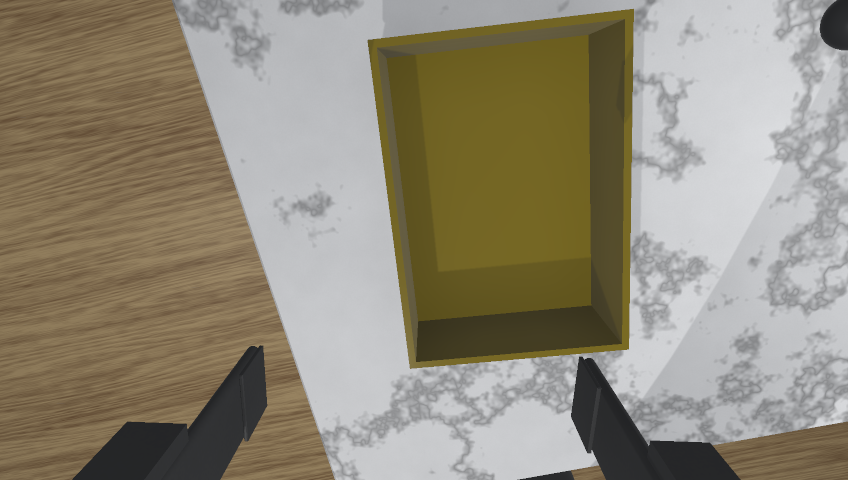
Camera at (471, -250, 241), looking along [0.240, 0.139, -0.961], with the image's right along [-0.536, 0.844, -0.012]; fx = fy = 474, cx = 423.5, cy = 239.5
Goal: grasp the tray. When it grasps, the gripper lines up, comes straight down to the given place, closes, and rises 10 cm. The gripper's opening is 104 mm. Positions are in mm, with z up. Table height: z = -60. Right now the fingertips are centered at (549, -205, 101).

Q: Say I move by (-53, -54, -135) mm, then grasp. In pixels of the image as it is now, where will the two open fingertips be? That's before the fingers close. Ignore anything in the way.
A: (302, 129) and (485, 136)

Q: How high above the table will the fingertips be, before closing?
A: 25 mm

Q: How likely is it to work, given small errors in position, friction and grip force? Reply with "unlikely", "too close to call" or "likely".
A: likely
